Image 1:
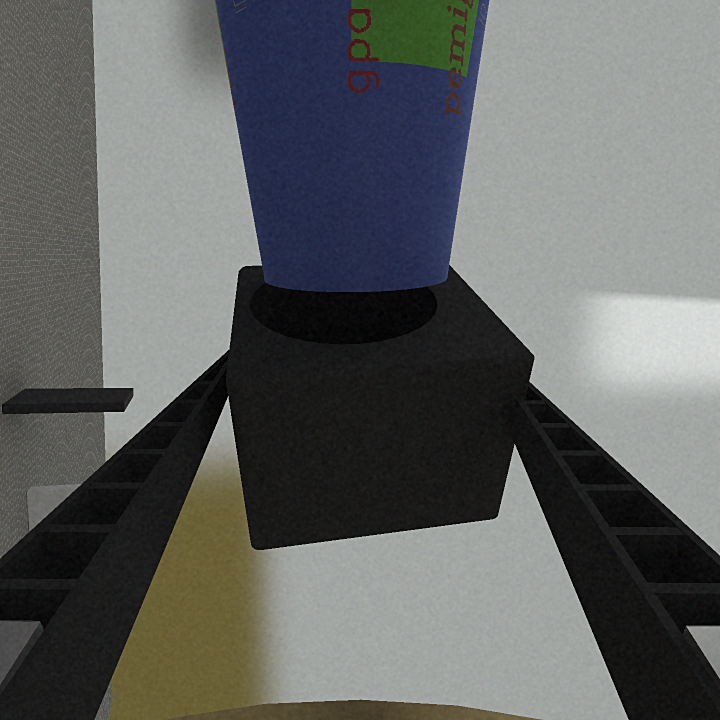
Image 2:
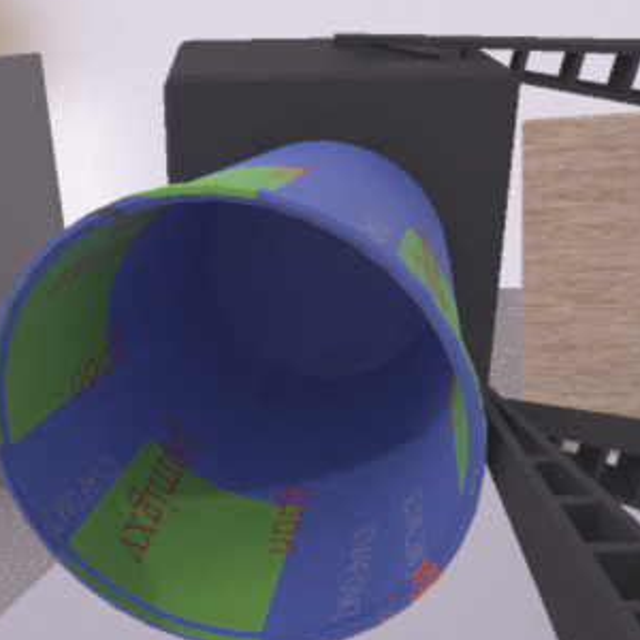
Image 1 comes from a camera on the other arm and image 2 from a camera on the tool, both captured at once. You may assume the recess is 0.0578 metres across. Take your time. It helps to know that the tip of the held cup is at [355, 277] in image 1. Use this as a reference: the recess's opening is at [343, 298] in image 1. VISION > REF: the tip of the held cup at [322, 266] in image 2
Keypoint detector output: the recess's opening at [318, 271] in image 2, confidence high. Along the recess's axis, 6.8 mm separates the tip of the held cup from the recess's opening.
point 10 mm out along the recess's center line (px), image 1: [343, 267]
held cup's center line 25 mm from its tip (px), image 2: [300, 303]
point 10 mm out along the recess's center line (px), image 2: [322, 286]
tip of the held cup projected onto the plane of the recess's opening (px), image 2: [319, 256]
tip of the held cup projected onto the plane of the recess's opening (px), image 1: [355, 297]
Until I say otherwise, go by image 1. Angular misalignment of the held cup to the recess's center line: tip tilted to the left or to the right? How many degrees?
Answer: right, 1°
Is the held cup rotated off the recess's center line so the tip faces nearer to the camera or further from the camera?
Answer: nearer
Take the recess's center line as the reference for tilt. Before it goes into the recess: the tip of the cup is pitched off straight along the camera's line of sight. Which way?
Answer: Toward the lens
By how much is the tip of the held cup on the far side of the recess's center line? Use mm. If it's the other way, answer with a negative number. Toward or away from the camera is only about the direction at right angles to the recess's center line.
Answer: 0
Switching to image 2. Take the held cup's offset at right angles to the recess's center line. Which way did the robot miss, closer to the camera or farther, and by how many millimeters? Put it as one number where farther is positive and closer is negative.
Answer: -4 mm
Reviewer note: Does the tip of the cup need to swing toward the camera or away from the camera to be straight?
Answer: The tip needs to swing 4° toward the camera.
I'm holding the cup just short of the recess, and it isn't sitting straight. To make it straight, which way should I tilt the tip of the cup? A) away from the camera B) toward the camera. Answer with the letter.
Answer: B
